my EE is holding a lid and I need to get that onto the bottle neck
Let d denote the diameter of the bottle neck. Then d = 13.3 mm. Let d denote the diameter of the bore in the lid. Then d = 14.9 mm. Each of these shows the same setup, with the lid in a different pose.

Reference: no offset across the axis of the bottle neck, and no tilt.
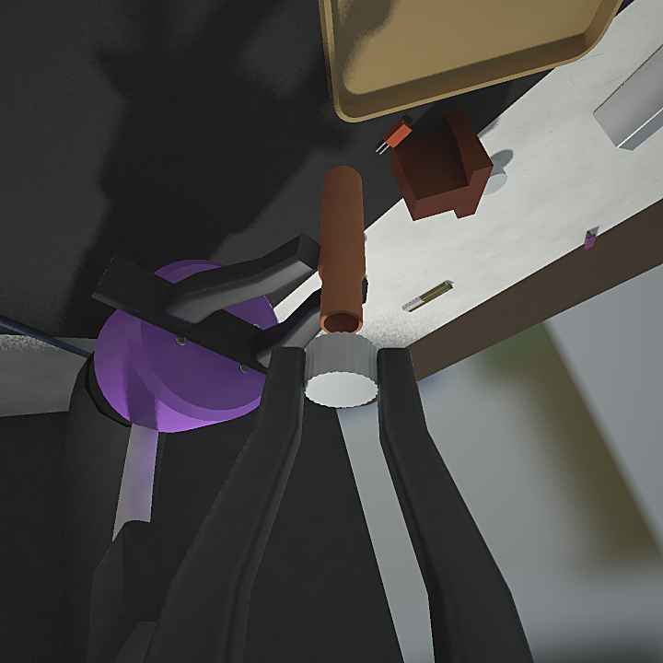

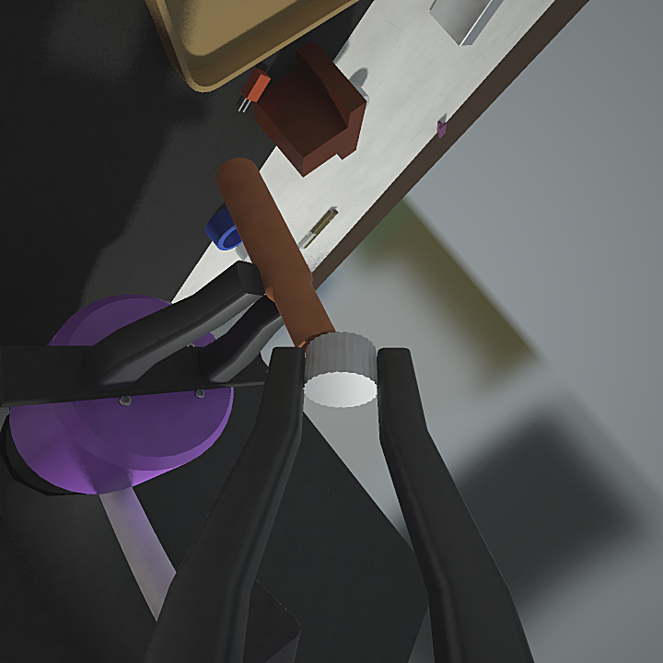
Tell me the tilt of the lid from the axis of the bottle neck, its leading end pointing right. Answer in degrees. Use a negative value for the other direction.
22.8
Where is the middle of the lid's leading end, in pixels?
(341, 352)
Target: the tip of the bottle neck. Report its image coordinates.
(317, 343)
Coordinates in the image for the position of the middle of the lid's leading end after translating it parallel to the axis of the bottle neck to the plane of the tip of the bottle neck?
(331, 332)

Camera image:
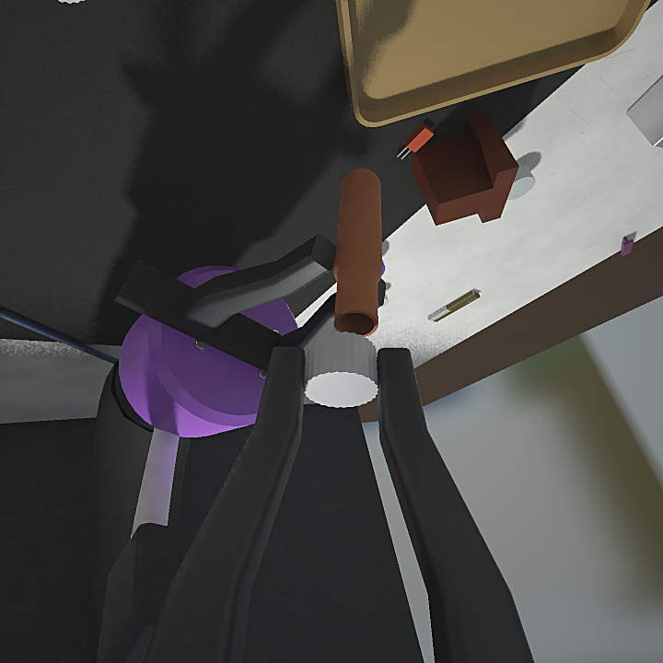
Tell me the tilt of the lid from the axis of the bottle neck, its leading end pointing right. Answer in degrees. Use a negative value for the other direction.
-2.6
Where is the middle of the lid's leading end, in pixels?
(341, 352)
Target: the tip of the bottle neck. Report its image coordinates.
(355, 324)
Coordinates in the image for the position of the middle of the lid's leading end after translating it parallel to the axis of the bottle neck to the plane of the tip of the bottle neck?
(342, 329)

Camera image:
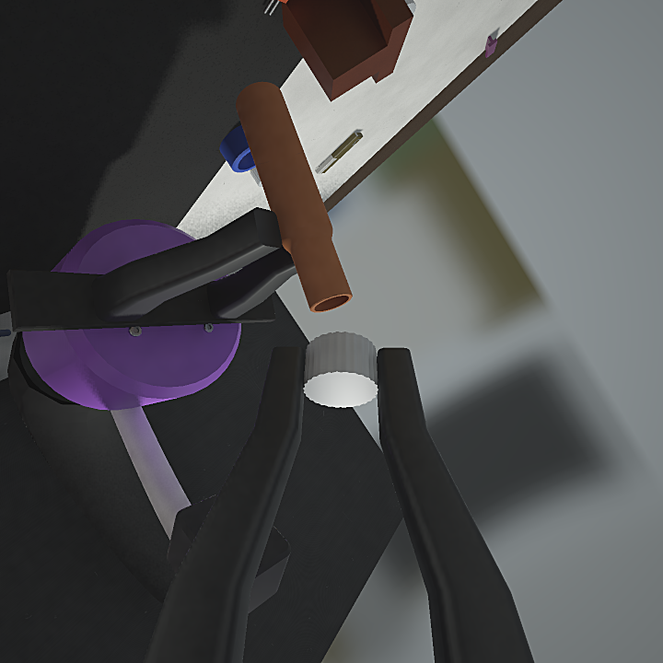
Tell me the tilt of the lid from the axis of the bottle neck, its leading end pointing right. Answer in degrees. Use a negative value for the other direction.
16.3
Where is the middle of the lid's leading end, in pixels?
(341, 352)
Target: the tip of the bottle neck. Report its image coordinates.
(331, 303)
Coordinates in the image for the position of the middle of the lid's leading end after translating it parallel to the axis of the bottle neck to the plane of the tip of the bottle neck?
(325, 307)

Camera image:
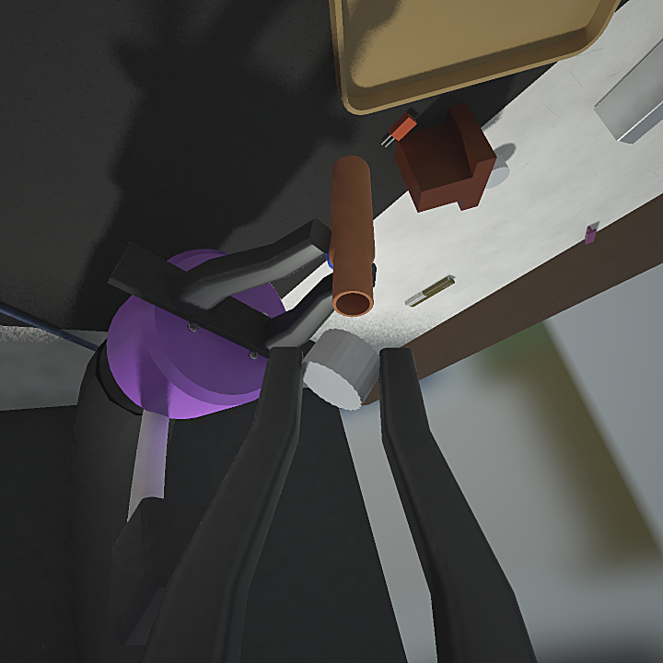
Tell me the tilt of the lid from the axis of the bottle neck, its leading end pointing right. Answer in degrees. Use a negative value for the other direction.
30.2
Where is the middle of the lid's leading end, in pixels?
(351, 353)
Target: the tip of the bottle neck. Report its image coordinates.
(352, 304)
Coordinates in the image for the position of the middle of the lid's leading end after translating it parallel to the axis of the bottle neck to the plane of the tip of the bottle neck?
(351, 304)

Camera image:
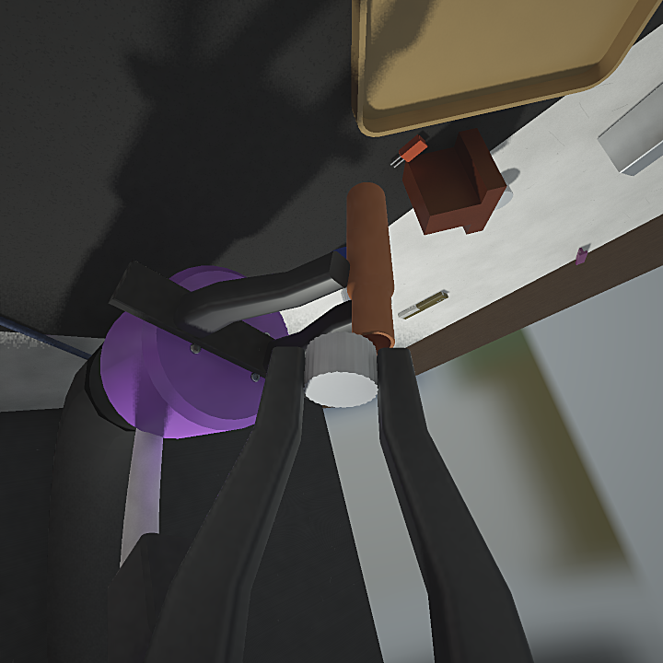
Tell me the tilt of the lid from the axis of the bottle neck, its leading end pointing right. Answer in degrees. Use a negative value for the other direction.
0.0
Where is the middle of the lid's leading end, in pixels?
(341, 352)
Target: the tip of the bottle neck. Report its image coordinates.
(373, 344)
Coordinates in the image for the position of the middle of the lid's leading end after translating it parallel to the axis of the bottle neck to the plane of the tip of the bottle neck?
(341, 334)

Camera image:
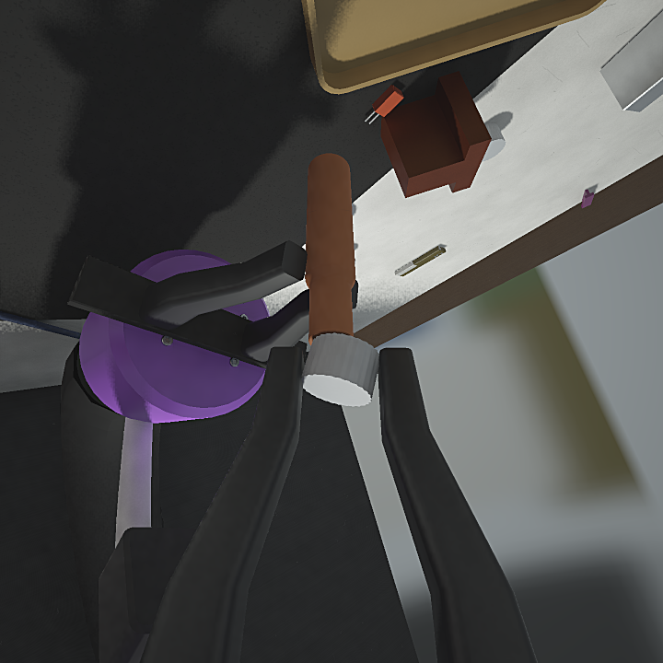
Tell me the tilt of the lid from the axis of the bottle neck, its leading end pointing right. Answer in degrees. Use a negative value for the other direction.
15.5
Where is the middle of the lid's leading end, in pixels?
(346, 351)
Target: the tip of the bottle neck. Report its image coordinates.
(331, 342)
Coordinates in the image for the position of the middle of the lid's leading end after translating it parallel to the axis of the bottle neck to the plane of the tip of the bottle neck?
(345, 341)

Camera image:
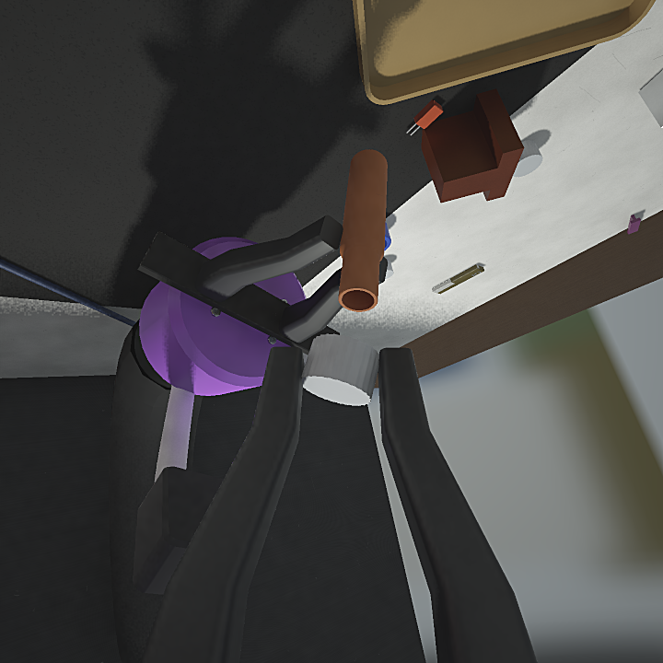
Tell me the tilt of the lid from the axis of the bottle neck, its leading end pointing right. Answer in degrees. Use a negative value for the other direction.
9.8
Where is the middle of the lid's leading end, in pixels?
(346, 351)
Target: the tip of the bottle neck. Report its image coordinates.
(357, 300)
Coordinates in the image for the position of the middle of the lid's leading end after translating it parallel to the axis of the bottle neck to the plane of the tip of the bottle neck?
(352, 290)
